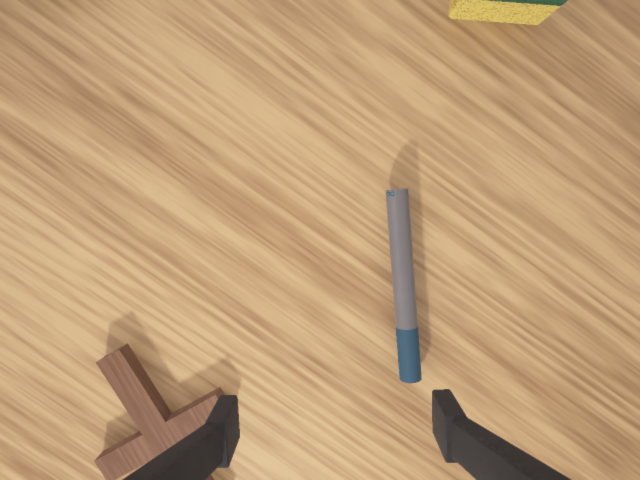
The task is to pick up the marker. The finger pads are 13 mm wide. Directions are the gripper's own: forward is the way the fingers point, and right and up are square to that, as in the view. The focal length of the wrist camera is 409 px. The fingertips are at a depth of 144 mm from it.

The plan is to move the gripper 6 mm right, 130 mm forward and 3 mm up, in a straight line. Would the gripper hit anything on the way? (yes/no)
no
